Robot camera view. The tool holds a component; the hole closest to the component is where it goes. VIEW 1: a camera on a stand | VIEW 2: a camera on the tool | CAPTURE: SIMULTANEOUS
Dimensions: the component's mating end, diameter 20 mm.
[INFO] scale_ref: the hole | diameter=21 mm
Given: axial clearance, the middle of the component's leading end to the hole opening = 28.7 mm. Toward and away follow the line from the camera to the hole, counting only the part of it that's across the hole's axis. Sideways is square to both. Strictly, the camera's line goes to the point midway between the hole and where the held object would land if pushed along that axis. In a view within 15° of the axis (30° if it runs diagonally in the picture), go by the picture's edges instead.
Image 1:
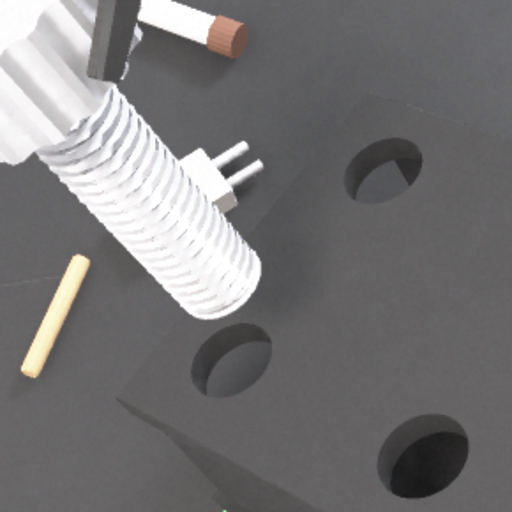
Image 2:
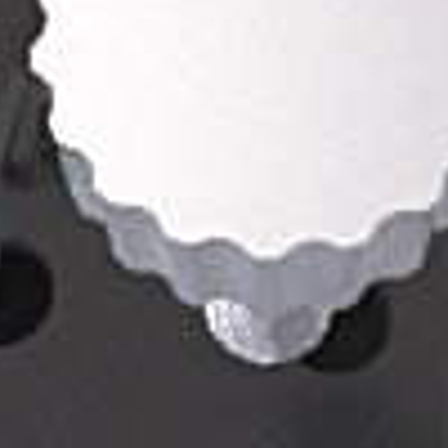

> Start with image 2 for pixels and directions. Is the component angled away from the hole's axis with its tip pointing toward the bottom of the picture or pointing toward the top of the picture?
down
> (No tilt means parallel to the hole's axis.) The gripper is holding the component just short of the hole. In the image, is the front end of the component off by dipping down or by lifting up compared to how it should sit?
down
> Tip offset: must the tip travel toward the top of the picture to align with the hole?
yes
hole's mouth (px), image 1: [231, 360]
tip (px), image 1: [222, 283]
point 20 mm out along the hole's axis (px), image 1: [190, 311]
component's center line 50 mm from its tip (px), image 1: [93, 139]
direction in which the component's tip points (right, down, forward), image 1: [0.34, 0.50, 0.80]
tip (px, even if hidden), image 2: [269, 305]
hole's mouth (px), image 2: [334, 317]
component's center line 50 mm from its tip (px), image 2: [271, 185]
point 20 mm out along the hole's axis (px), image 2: [339, 287]
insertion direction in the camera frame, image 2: [0.03, 0.43, 0.90]
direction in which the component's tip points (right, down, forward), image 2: [0.01, 0.48, 0.88]
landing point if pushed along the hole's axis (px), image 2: [270, 346]
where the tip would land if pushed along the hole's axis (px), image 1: [278, 355]
